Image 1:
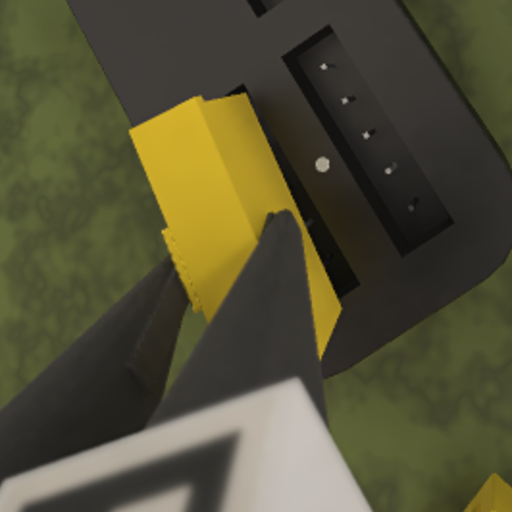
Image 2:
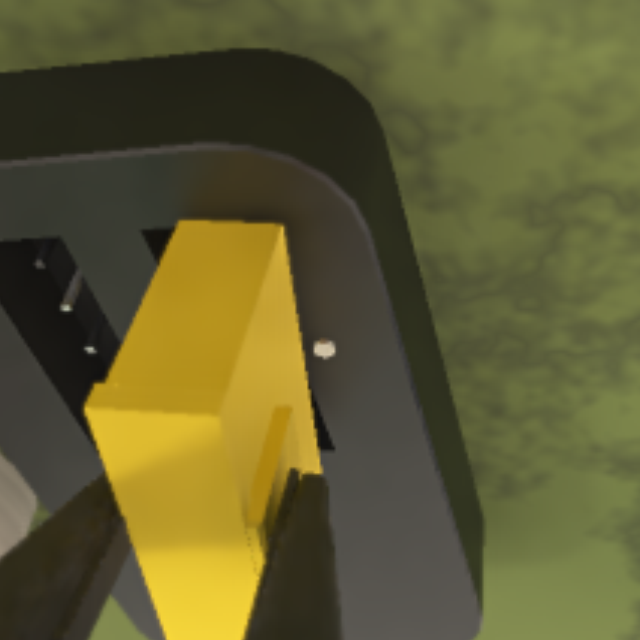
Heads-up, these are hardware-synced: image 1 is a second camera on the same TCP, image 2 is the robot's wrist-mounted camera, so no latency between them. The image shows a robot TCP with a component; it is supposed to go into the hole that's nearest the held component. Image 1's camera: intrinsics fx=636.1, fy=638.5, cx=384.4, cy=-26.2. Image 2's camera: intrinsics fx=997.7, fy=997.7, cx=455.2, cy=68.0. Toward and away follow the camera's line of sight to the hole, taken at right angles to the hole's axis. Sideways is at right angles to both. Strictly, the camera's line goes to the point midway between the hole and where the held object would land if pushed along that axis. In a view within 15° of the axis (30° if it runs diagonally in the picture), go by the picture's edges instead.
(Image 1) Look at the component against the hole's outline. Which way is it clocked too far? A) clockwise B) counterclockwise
A

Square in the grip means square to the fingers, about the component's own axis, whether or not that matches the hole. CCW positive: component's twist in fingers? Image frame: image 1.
+5°

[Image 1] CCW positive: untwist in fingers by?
-5°

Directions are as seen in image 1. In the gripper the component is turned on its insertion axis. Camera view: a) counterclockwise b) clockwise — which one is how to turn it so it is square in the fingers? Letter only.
b

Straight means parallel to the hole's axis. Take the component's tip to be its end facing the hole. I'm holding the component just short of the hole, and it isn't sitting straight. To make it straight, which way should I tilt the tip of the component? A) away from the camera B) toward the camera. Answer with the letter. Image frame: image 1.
B

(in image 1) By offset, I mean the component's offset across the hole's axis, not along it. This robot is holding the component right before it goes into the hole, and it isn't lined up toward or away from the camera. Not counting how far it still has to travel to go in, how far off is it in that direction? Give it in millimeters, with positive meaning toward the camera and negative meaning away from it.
-1.5 mm

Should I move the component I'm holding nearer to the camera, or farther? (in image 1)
I should move it nearer.

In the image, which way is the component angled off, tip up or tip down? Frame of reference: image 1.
Tip up

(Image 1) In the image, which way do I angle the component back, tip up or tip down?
Tip down

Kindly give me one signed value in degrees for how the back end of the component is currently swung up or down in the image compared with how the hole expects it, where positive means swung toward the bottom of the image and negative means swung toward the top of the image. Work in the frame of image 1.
+4°

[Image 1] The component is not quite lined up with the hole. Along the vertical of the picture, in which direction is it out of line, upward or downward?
Downward

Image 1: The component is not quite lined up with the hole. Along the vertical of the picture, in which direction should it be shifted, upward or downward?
Upward
